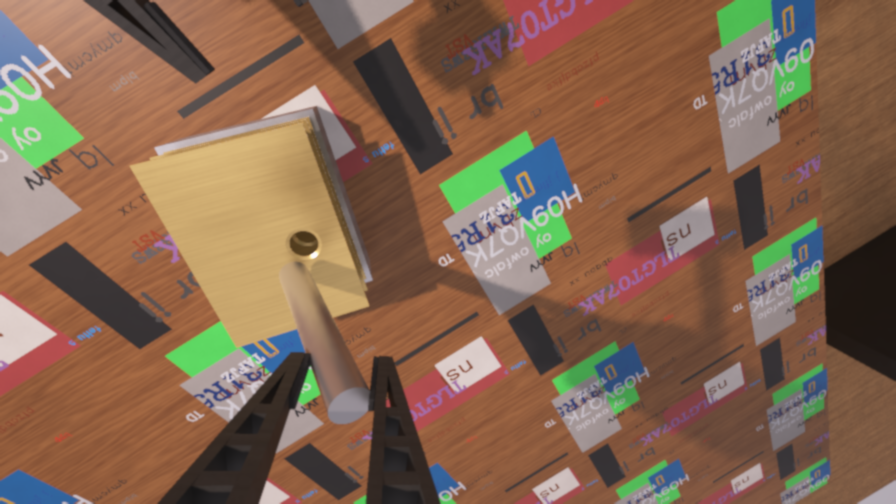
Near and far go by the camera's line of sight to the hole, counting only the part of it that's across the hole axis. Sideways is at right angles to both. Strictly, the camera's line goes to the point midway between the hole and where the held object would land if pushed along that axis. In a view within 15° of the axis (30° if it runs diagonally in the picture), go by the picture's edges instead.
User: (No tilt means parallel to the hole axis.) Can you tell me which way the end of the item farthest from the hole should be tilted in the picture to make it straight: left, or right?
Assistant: Left

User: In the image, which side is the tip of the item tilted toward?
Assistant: Left

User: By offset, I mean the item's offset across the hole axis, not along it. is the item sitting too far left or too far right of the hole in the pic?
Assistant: too far left

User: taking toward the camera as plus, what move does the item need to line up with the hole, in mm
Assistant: +11 mm
